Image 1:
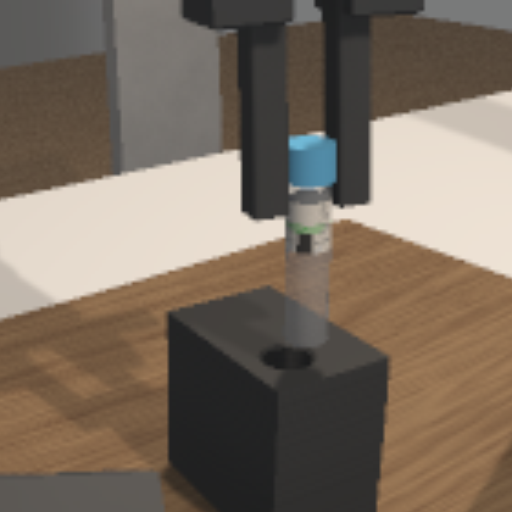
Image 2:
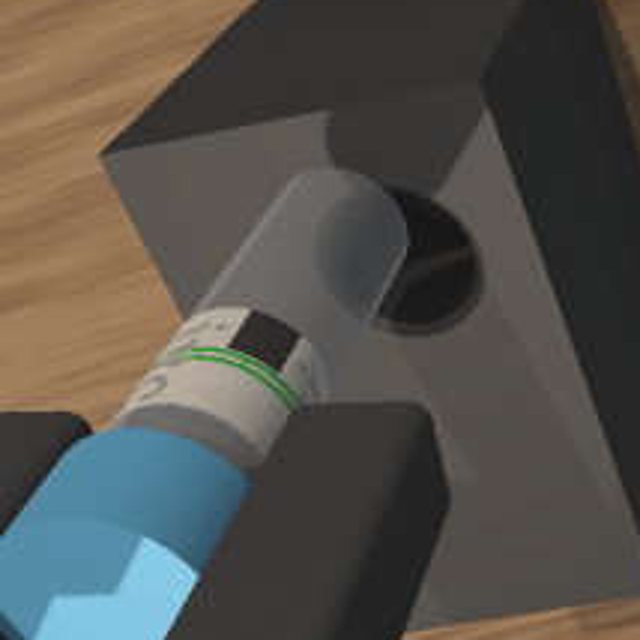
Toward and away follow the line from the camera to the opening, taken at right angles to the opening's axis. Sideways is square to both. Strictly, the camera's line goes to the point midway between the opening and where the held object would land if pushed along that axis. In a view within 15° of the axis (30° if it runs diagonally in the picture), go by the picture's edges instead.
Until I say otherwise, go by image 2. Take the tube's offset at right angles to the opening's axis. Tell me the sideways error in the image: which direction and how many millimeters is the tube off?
Left, 6 mm
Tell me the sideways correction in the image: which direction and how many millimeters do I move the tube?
Right, 6 mm
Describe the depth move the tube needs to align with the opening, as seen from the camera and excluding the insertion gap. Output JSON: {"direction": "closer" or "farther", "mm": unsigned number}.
{"direction": "farther", "mm": 6}
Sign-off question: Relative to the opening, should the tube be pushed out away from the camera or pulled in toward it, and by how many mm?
Out away from the camera, 6 mm
